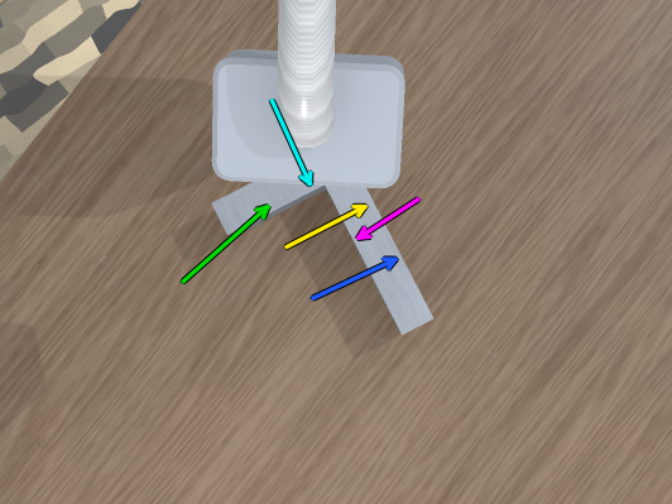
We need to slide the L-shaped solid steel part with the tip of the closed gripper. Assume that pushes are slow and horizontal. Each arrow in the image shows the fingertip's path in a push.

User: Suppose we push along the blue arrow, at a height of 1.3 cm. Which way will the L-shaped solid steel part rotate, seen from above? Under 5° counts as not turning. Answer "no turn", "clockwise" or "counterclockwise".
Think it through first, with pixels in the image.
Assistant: The push goes from (312, 298) to (395, 259).
In the image, it goes mostly right.
The center of mass is at (335, 222).
The push's line passes below the center of mass.
Pushing right, below the center of mass, turns it counterclockwise.
Answer: counterclockwise
